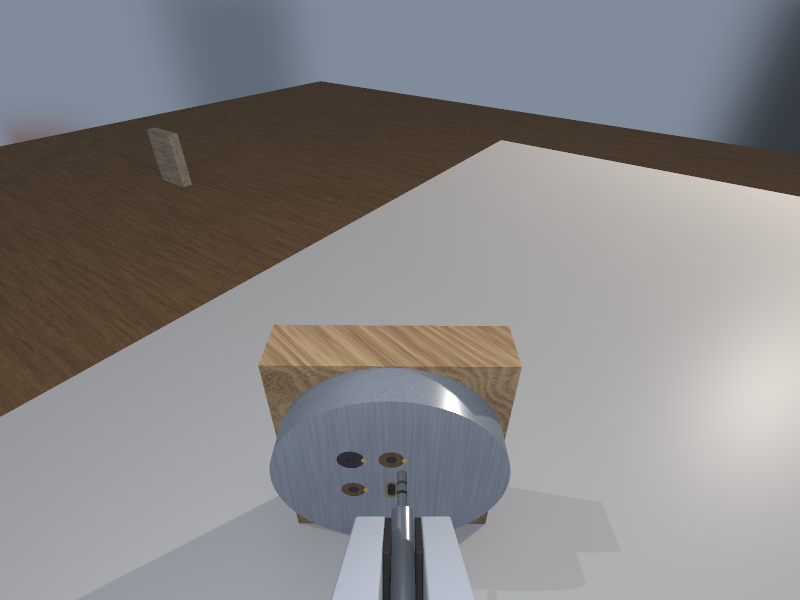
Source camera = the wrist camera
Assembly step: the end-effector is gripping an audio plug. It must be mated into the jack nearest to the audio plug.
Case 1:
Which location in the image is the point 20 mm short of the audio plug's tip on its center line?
[402, 529]
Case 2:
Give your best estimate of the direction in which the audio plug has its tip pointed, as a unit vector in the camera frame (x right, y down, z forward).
[-0.01, -0.58, 0.82]
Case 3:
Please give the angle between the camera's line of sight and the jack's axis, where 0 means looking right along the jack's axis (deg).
57
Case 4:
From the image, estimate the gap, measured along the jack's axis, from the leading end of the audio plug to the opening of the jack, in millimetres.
4.4
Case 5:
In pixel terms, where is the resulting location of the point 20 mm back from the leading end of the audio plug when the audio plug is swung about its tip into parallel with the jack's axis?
[401, 529]
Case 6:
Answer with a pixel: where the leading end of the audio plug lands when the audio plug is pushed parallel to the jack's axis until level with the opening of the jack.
[401, 461]
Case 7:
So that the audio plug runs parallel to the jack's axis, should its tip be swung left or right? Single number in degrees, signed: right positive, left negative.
1
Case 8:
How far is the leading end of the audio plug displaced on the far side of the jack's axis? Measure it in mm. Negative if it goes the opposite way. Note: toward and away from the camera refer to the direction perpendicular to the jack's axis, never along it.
0.6
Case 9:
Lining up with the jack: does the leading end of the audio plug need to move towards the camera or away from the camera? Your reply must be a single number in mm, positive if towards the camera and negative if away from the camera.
0.6
